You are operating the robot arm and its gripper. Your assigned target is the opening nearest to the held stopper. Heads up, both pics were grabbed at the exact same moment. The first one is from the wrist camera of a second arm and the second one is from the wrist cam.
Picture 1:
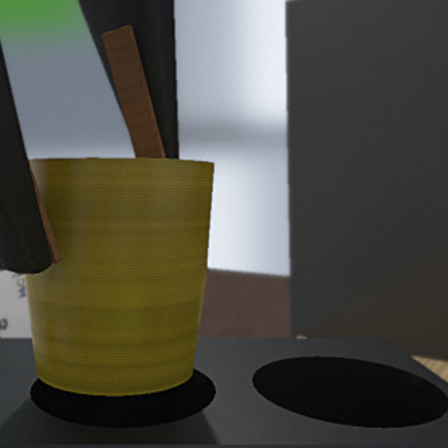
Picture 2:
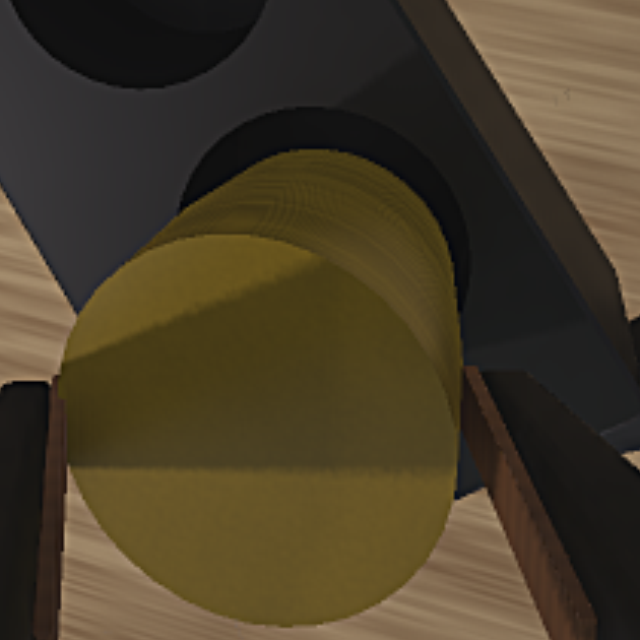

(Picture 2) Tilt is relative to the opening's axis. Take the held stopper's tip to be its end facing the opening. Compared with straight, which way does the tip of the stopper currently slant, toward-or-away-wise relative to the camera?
Toward the camera

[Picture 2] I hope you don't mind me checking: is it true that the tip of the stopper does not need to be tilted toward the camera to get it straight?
Yes

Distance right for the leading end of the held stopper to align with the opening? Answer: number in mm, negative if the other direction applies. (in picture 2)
-1.3

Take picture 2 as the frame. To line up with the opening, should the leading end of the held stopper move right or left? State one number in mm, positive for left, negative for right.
1.3

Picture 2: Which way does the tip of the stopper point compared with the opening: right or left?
Right

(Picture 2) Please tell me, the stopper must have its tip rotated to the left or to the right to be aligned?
To the left.

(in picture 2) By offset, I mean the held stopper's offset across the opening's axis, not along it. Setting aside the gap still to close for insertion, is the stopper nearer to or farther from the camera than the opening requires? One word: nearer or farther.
farther

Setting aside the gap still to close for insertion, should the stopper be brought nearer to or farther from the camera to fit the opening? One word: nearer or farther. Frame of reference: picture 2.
nearer

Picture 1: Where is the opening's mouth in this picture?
(123, 386)

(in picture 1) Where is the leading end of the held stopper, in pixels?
(115, 368)

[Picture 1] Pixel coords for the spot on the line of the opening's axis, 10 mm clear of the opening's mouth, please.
(123, 330)

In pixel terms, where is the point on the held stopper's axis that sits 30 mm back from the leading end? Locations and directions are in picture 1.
(116, 192)

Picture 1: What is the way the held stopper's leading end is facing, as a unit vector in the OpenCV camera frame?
[-0.01, 1.00, 0.08]

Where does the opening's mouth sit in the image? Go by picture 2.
(318, 251)

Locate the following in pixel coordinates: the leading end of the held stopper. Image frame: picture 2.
(324, 272)

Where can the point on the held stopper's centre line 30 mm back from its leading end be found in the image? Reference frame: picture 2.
(261, 404)

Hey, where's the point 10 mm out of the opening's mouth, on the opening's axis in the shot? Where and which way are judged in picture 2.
(305, 285)

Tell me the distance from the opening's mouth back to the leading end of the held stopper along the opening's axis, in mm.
3.3 mm

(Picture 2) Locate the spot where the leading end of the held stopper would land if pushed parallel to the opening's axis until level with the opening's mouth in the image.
(328, 261)

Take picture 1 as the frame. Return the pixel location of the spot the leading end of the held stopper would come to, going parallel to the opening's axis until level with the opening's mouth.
(115, 387)
